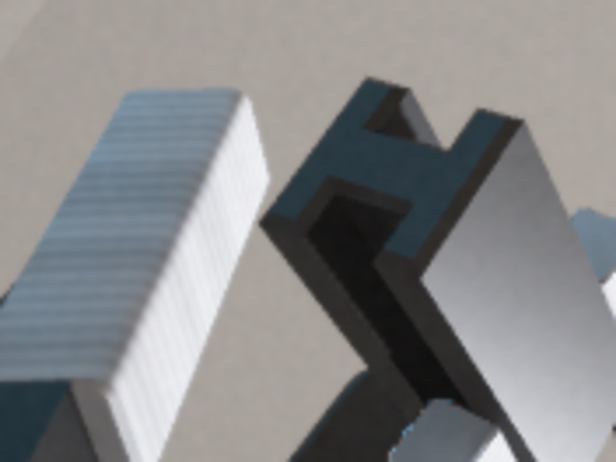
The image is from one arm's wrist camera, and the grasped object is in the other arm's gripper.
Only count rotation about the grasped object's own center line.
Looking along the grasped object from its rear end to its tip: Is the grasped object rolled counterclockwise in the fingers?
No

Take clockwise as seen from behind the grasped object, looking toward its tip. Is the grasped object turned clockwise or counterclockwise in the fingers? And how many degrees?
4° clockwise

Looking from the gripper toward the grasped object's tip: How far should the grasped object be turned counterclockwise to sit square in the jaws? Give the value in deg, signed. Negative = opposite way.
4
